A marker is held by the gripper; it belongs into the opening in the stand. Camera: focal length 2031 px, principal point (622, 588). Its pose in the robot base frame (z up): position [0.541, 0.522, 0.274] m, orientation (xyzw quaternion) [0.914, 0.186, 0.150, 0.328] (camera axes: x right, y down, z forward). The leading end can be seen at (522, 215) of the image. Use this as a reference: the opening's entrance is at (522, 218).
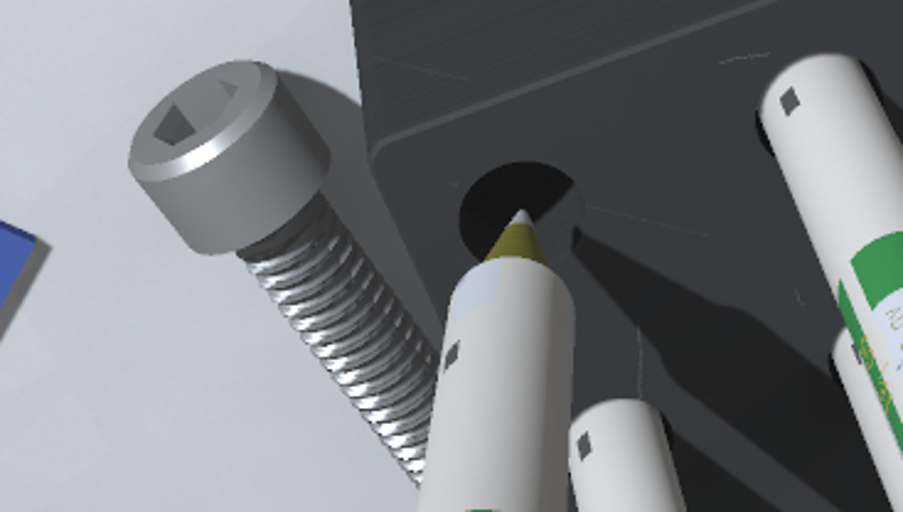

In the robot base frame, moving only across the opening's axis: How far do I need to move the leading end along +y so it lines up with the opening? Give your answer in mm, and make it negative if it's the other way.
-2.8
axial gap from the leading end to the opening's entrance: 4.9 mm
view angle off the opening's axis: 32°

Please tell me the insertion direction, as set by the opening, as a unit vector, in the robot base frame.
[0.00, 0.00, -1.00]
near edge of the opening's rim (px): (510, 163)

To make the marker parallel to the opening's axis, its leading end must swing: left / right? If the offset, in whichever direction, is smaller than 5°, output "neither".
left

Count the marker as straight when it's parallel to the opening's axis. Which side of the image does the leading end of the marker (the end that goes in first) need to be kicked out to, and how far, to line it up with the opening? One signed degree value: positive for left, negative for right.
7°

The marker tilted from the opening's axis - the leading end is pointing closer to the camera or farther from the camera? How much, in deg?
9° farther

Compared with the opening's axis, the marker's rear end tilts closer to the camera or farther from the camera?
closer
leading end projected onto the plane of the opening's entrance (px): (518, 195)
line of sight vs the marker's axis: 23°

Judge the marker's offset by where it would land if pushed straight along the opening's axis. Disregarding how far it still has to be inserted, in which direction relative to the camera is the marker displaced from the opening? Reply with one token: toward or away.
toward

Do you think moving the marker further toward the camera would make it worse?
Yes

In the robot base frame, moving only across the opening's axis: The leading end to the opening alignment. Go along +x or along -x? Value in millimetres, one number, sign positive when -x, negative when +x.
-1.9
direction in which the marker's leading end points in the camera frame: [0.00, -0.55, 0.83]

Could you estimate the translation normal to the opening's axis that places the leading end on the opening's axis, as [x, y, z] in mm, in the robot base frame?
[1.9, -2.8, 0.0]
